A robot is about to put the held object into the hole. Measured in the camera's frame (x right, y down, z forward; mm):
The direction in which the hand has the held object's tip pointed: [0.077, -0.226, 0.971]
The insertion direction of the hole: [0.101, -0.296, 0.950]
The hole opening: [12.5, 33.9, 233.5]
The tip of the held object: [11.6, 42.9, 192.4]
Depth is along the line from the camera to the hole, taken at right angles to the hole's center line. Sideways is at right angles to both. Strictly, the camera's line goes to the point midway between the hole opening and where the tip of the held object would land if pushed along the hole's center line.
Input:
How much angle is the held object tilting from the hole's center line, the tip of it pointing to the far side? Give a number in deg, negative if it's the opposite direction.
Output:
4
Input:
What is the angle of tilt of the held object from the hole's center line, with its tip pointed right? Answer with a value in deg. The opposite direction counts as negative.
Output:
-1
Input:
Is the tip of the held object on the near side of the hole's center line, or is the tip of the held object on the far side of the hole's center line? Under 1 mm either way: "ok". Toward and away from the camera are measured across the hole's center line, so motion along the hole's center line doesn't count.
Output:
near side
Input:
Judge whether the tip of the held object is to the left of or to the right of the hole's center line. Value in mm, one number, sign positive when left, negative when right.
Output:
-3.0
